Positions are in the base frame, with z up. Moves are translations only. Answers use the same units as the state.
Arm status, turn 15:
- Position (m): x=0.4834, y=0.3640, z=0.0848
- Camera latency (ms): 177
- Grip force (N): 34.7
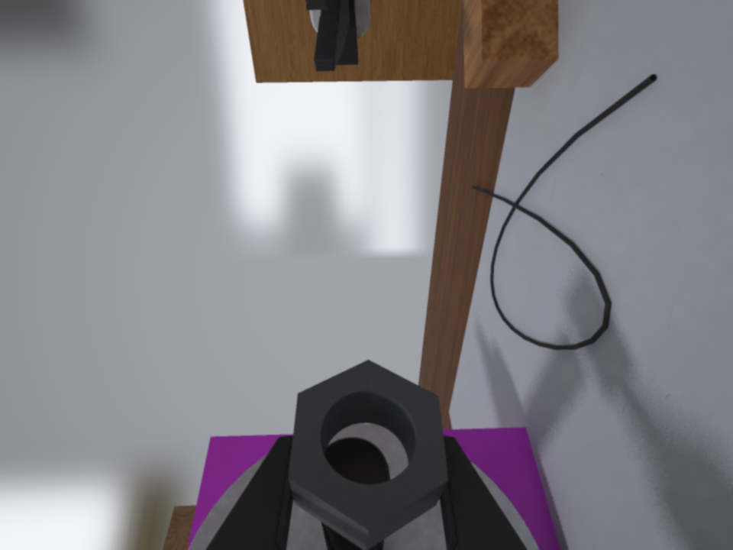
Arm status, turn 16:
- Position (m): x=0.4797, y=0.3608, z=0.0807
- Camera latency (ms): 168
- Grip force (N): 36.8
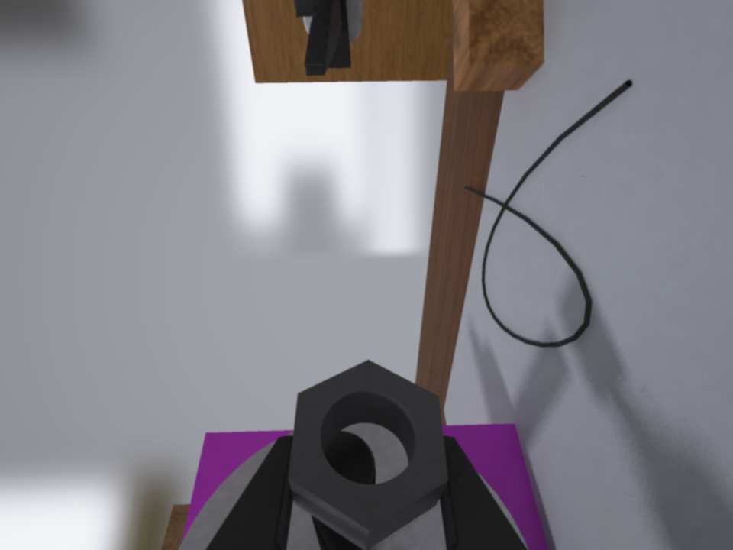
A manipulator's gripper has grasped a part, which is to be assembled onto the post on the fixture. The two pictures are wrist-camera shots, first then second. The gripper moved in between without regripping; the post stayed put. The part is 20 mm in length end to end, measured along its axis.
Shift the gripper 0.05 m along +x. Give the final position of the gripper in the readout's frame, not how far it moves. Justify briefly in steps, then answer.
Now at x=0.4797, y=0.3608, z=0.0807
Move by x=0.0500, y=0.0000, z=0.0000
x: 0.4797 + 0.0500 = 0.5297
y: 0.3608 + 0.0000 = 0.3608
z: 0.0807 + 0.0000 = 0.0807
Answer: x=0.5297, y=0.3608, z=0.0807

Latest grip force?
36.8 N

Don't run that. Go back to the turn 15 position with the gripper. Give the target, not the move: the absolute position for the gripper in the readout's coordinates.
x=0.4834, y=0.3640, z=0.0848
